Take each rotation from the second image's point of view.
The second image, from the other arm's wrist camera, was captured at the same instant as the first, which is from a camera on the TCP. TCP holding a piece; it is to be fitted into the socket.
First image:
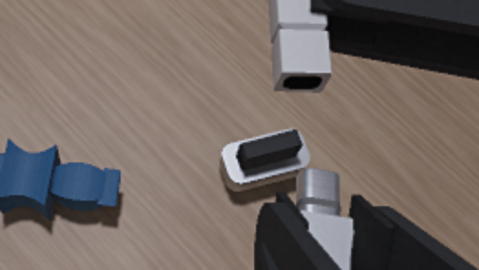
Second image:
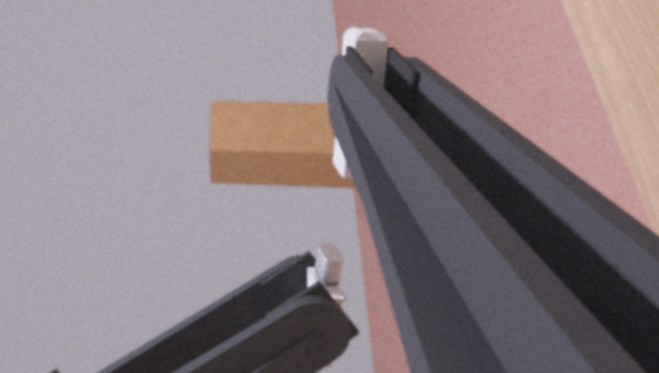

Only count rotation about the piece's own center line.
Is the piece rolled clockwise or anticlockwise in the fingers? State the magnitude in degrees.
anticlockwise, 6°
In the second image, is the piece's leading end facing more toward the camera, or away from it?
toward
